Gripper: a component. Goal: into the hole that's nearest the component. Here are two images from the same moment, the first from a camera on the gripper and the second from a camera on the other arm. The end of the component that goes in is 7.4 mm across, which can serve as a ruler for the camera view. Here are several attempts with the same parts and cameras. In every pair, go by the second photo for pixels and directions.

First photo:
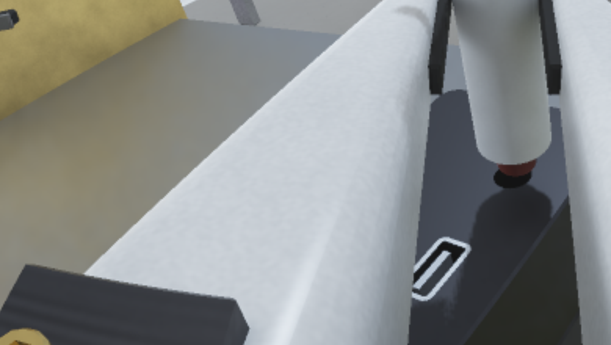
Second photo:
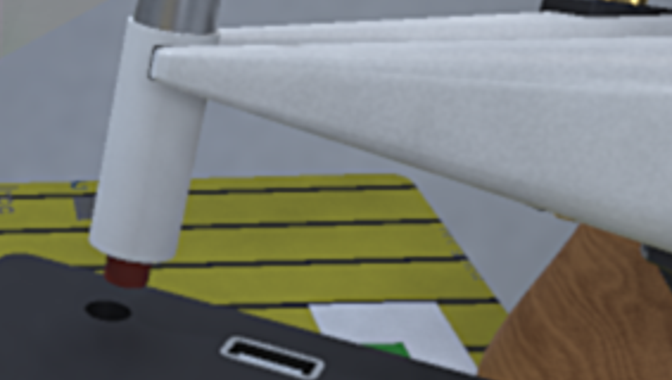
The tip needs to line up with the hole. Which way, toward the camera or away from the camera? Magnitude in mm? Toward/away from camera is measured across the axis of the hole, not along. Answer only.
Toward, 2 mm

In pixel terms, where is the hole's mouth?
(108, 310)

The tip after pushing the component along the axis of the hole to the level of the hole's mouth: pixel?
(122, 307)

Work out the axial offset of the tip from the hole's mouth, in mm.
5 mm

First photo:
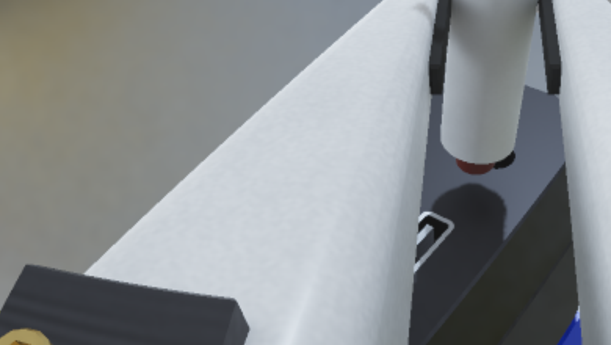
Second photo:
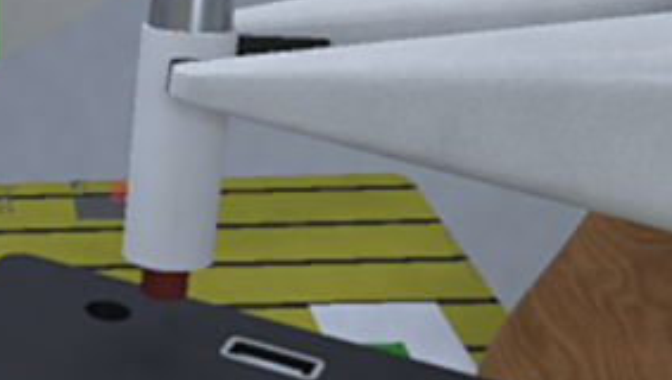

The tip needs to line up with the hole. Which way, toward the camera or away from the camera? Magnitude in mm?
Away, 2 mm

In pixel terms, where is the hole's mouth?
(108, 310)

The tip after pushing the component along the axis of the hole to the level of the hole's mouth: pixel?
(159, 324)

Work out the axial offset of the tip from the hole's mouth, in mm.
6 mm
